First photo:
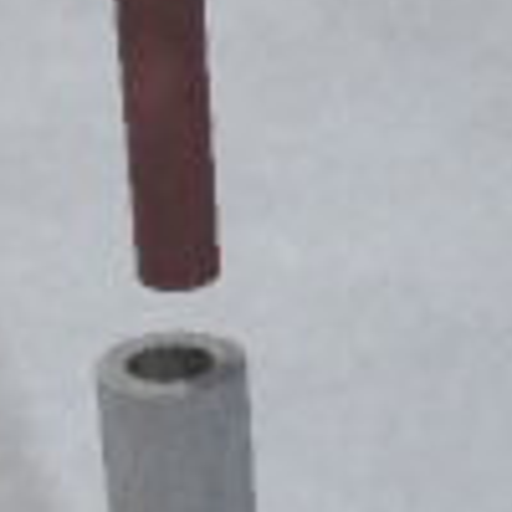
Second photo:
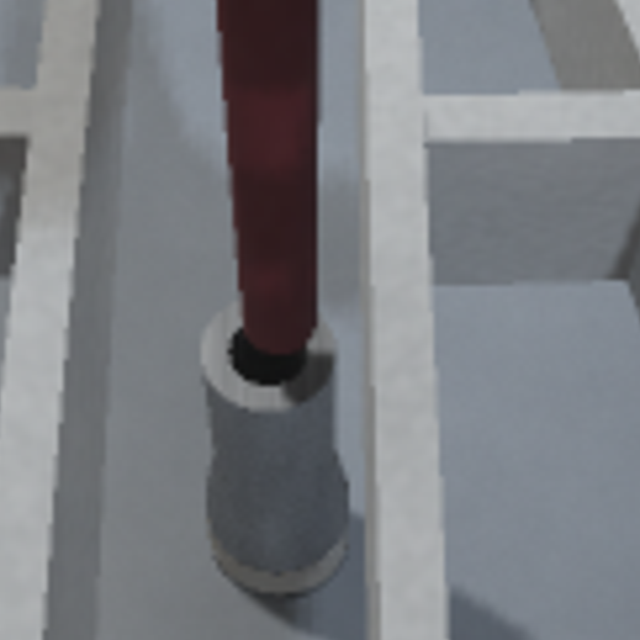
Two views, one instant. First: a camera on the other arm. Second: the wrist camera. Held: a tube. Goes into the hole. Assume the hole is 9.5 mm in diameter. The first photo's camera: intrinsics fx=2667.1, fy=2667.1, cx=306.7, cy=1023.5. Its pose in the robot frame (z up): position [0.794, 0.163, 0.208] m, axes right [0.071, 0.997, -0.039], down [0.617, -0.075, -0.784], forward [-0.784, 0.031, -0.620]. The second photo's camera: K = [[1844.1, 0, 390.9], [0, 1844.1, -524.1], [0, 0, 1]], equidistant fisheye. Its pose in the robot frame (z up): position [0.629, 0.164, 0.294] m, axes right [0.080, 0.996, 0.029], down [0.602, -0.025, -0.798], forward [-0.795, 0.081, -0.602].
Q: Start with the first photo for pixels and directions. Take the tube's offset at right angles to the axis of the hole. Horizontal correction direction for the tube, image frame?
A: left

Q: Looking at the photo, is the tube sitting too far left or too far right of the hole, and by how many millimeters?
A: Too far right, 1.5 mm

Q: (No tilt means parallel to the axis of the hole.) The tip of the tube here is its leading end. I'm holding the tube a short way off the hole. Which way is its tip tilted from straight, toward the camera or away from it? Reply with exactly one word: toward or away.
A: away

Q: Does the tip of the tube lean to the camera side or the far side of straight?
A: It leans to the far side, by 4.8°.

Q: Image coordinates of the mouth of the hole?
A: (170, 363)

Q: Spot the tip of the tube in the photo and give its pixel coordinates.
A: (178, 272)

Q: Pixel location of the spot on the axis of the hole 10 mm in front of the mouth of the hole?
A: (163, 272)

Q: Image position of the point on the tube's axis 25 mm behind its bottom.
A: (161, 32)

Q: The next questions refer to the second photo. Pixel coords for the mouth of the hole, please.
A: (268, 351)

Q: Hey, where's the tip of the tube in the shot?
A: (279, 320)

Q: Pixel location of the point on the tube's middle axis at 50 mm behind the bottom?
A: (271, 120)

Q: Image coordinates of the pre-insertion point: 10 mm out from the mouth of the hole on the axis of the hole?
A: (266, 314)

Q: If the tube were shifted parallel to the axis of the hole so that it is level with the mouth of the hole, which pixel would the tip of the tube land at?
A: (281, 358)

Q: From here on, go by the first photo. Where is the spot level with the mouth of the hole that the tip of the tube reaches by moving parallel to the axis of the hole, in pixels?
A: (185, 366)

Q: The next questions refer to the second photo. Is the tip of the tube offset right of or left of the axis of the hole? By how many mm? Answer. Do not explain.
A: Right, 1.5 mm
